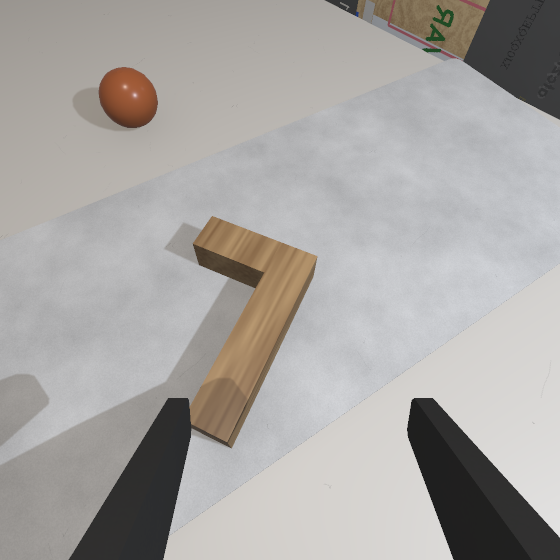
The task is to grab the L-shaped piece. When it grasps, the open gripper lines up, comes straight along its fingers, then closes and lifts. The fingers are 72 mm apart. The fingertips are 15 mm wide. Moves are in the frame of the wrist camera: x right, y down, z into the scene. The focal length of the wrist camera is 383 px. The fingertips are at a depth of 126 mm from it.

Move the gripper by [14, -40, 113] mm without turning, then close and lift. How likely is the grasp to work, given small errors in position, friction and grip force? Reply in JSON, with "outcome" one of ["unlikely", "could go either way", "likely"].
{"outcome": "unlikely"}
